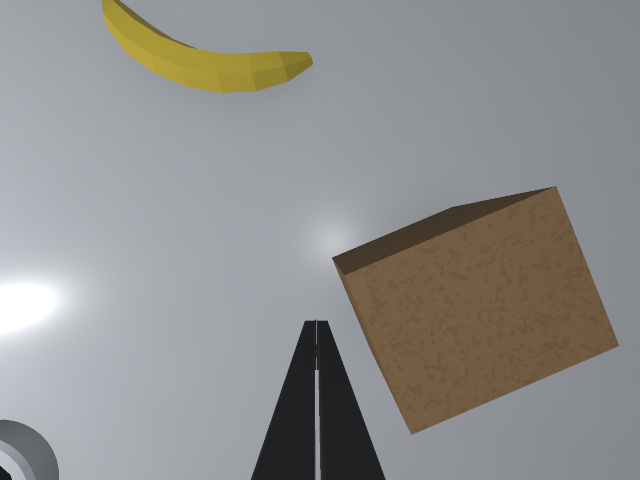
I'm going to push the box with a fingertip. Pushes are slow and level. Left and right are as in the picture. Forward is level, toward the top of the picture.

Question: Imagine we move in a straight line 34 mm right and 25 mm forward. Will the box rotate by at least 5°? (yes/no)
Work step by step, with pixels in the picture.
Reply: The push goes from (316, 327) to (372, 287).
In the picture, it goes mostly right.
The center of mass is at (437, 290). Projected to the push's height, it's at (441, 291).
The push's line passes above the center of mass.
Pushing right, above the center of mass, turns it clockwise.
Answer: yes

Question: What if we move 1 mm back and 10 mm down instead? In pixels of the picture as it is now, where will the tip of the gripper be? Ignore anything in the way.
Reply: (316, 324)

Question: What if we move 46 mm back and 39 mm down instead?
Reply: (316, 371)

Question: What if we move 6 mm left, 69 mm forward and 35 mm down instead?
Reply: (307, 218)

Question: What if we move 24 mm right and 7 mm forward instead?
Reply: (355, 315)

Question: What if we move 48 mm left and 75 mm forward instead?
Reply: (236, 204)

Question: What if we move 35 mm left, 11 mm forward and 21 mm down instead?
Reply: (264, 301)

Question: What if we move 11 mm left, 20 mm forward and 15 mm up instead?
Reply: (297, 301)

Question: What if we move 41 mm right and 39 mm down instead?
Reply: (370, 310)
